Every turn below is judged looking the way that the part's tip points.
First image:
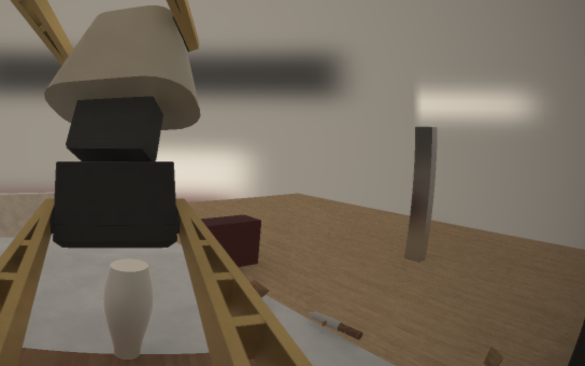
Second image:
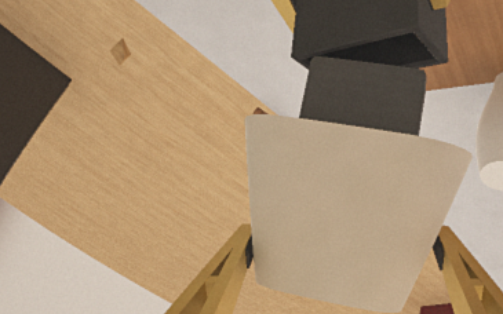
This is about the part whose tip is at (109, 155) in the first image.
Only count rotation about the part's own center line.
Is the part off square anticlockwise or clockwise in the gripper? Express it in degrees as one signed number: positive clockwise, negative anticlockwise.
-9
